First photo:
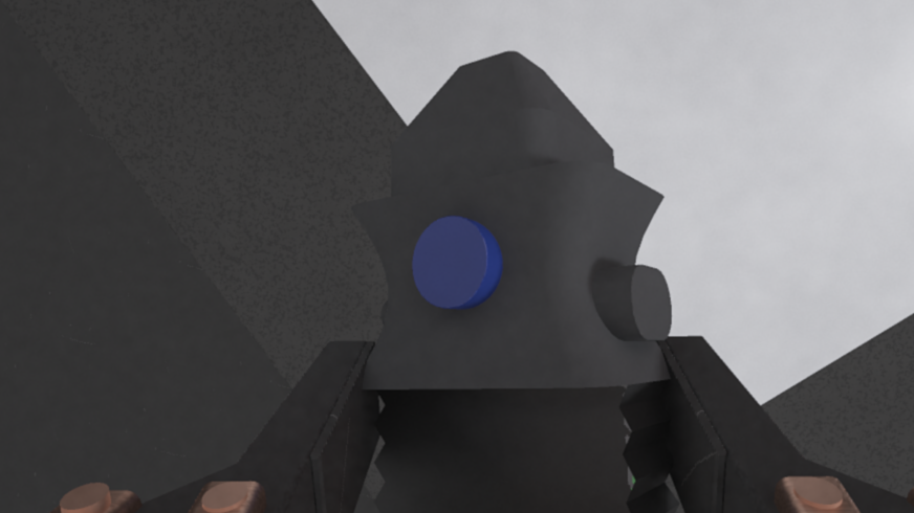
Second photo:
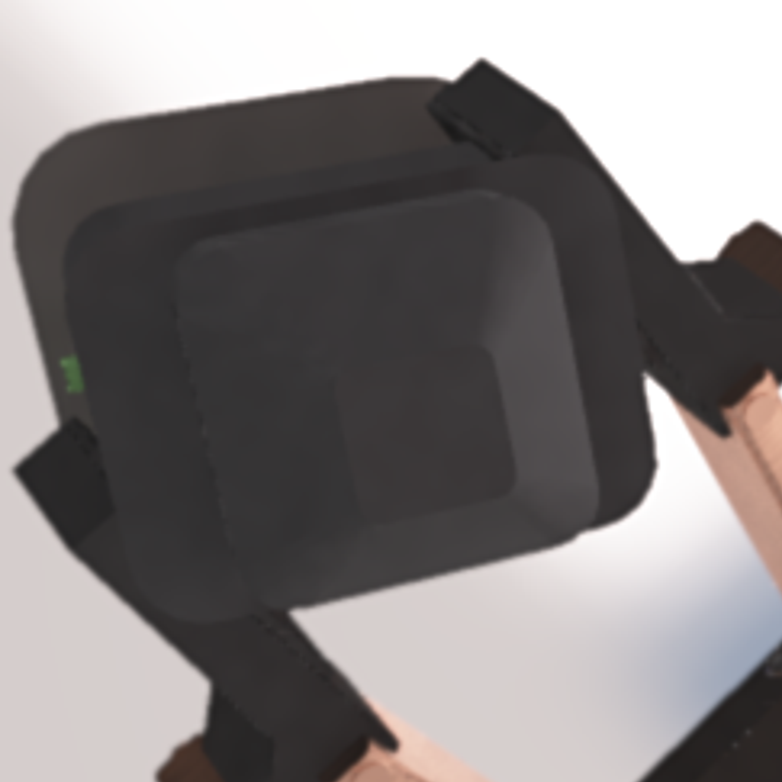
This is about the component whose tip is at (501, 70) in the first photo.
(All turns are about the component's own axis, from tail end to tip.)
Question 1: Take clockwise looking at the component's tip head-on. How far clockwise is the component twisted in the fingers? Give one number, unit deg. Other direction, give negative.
31
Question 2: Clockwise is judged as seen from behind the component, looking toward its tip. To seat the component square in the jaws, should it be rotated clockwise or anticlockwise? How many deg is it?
31° clockwise
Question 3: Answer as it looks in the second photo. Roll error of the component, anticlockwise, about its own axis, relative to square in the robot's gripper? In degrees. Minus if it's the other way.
-31
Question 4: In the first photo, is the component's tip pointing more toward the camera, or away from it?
away
